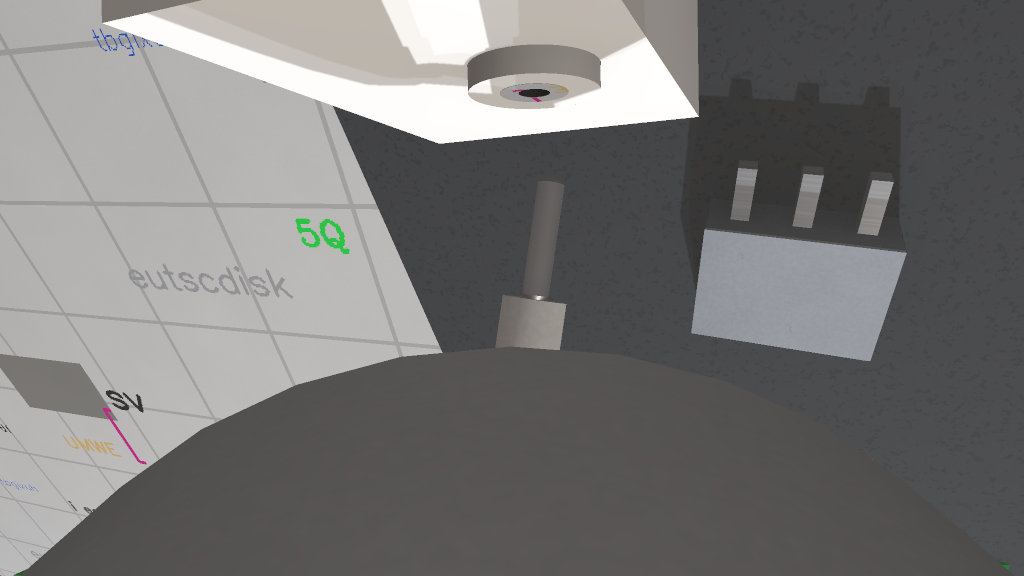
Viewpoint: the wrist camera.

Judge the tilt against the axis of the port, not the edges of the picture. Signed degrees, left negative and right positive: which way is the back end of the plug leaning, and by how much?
-9°
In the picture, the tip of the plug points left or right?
right
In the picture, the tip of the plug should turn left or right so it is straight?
left
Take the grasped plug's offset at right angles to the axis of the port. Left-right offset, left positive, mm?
-2.3 mm
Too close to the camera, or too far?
Too far.
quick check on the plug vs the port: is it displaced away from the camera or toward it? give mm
away from the camera, 8.6 mm
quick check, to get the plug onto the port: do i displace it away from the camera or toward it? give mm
toward the camera, 8.6 mm
